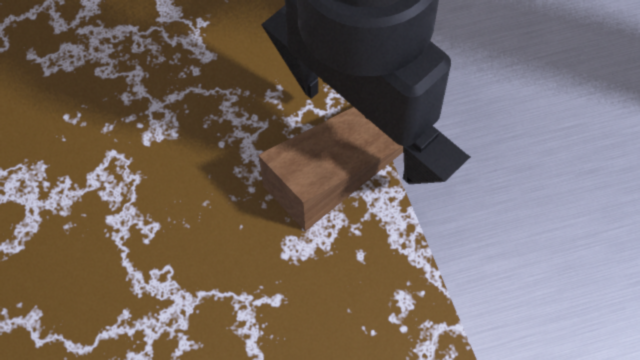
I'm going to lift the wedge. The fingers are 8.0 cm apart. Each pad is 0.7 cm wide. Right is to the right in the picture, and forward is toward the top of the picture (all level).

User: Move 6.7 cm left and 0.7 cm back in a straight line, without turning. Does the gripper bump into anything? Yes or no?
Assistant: Yes
